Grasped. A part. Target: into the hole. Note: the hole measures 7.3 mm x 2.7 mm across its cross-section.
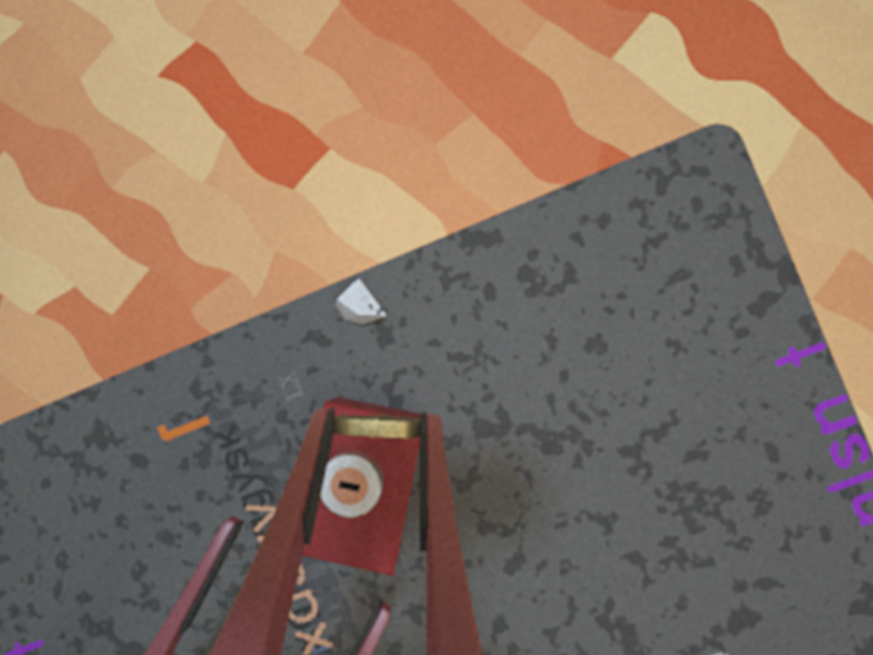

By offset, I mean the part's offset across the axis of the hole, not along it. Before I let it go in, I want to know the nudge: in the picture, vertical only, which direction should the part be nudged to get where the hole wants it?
Down
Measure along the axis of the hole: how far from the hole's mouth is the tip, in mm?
Hard to tell when looking along the axis: about 29 to 50 mm. A look from the side would settle it.
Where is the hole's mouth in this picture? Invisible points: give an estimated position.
[349, 486]
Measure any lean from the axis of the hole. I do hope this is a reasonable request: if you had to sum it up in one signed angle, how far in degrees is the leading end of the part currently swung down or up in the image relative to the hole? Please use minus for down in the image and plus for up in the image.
-3°
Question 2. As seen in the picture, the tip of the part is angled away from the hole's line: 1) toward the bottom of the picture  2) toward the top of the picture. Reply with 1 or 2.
1
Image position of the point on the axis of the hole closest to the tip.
[333, 509]
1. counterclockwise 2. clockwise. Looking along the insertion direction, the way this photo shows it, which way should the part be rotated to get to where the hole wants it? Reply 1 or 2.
2
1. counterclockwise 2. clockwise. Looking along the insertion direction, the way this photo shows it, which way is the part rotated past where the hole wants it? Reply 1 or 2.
1
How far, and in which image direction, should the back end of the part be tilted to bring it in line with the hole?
3° to the left
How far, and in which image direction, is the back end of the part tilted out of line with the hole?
3° to the right
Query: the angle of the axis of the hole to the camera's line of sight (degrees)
14
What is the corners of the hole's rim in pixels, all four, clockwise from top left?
[339, 480], [360, 484], [359, 492], [338, 487]
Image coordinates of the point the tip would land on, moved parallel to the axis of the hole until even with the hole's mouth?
[391, 409]
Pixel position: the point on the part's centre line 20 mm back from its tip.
[379, 422]
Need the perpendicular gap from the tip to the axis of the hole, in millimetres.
29.6
